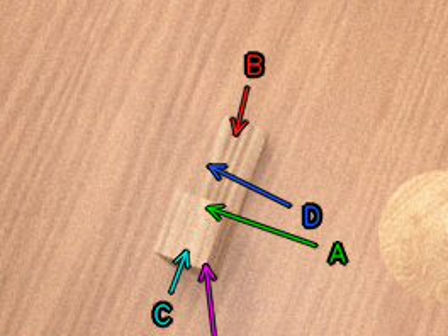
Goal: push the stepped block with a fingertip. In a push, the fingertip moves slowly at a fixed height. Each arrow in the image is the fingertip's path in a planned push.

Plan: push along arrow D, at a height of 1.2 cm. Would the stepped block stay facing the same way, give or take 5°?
No

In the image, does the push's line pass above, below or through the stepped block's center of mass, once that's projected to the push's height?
Above it

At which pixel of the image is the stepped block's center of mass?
(207, 217)

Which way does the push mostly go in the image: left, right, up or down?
left

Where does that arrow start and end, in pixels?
From (289, 205) to (209, 166)
